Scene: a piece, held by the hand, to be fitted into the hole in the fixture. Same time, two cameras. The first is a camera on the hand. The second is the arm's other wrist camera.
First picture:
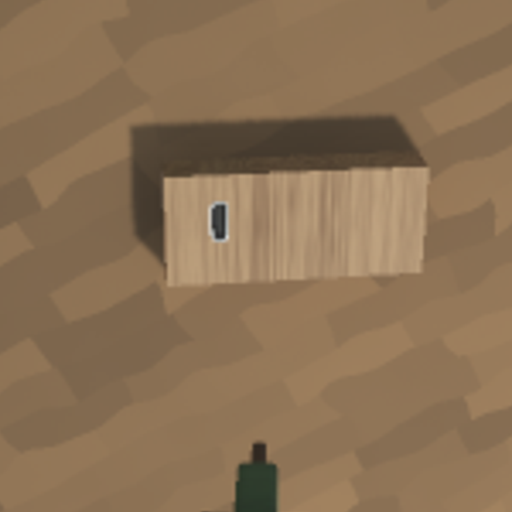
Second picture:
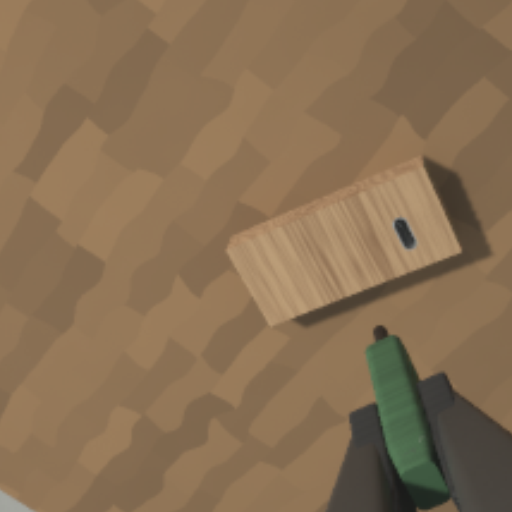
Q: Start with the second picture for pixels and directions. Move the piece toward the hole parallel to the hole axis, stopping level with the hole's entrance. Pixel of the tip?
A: (388, 197)

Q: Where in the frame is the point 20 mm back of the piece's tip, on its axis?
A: (402, 402)

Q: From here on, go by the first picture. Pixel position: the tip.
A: (259, 460)

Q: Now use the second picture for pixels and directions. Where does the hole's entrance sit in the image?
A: (404, 233)

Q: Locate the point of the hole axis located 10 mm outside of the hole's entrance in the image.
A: (405, 250)

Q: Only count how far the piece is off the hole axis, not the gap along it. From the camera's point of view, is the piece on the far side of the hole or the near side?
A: The near side

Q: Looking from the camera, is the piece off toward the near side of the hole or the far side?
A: Near side

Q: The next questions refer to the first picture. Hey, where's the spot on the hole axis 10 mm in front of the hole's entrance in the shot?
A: (224, 242)

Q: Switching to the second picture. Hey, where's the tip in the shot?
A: (386, 343)

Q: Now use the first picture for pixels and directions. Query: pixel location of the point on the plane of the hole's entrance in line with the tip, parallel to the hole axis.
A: (219, 267)

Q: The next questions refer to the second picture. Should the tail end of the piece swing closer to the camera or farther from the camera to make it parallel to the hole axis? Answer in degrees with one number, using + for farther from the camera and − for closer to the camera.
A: +3.5

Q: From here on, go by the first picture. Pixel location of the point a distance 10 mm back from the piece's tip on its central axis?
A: (257, 497)

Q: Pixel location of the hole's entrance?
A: (219, 221)

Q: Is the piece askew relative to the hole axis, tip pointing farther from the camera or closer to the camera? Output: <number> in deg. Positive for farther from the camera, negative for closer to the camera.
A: +1.8

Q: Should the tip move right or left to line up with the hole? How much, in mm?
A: 2 mm right
